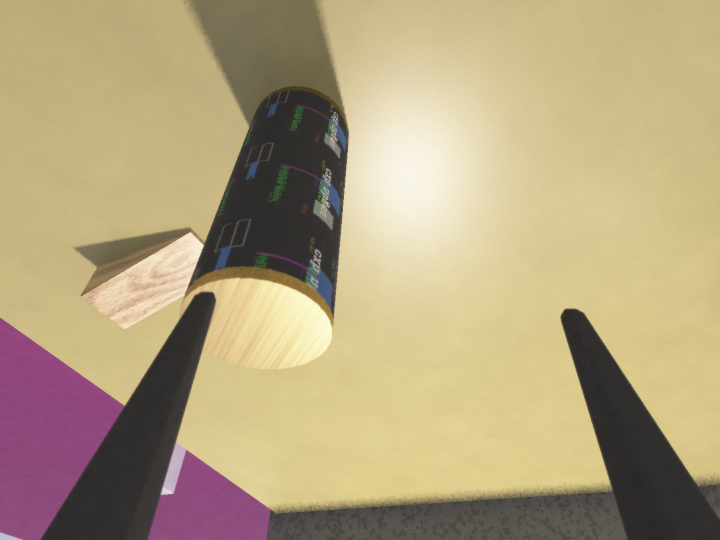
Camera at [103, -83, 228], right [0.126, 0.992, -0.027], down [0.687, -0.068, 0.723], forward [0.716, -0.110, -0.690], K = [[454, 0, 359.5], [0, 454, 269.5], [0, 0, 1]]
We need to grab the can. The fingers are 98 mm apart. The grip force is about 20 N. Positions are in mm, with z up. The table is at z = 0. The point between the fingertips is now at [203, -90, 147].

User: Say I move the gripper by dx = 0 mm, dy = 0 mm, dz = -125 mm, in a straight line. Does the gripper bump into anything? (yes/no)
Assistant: yes

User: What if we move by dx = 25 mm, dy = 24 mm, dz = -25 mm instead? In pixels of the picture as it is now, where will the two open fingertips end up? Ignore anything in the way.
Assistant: [322, 284] and [598, 297]

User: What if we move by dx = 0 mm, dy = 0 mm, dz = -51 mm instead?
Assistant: [250, 188] and [522, 201]
